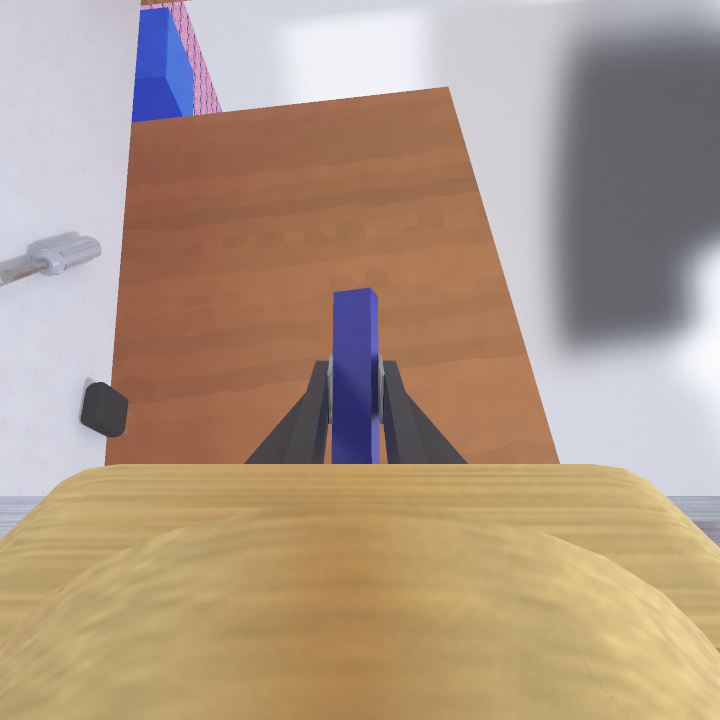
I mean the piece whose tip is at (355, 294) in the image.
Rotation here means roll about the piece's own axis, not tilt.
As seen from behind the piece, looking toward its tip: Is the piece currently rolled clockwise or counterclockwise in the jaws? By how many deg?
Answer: counterclockwise, 19 degrees

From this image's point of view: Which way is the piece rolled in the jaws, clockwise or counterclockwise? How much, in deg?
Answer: counterclockwise, 19 degrees

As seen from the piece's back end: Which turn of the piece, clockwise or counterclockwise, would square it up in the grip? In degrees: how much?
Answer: clockwise, 19 degrees

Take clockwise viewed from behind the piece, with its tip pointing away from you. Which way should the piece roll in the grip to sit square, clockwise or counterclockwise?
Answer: clockwise
